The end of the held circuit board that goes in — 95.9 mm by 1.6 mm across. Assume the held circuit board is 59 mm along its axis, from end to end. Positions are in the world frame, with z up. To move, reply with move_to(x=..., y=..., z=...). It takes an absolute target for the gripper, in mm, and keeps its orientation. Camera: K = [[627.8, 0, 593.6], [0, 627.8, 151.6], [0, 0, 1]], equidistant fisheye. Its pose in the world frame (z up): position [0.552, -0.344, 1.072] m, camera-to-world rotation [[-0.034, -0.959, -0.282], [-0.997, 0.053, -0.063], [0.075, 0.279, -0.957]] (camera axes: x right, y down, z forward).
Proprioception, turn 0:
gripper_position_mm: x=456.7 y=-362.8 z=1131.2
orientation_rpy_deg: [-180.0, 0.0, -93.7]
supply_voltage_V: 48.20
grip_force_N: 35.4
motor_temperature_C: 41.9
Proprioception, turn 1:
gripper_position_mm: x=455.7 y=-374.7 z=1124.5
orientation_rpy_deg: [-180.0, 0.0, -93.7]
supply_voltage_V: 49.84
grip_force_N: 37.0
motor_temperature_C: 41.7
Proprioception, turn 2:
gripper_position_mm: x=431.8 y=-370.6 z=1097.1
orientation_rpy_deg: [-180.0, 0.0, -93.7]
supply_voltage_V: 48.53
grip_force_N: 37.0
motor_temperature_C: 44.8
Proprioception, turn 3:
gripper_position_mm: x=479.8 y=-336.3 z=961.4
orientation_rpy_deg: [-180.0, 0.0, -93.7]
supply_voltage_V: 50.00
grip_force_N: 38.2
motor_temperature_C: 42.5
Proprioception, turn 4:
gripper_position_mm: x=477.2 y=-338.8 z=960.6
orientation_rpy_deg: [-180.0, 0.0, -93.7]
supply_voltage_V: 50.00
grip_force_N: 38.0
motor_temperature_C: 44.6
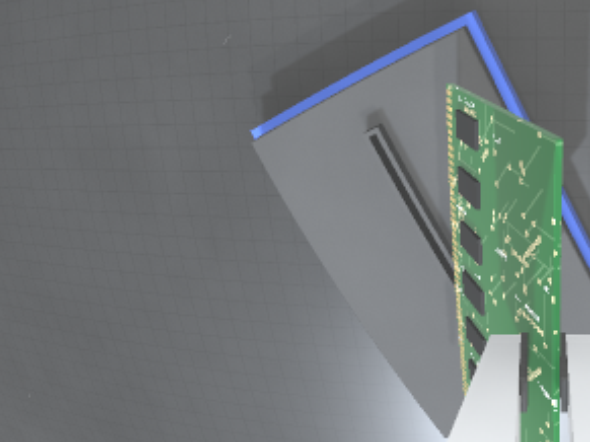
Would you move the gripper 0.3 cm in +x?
move_to(x=480.2, y=-338.8, z=960.6)
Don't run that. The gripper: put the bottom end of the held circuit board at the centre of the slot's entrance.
move_to(x=466.4, y=-336.6, z=953.6)
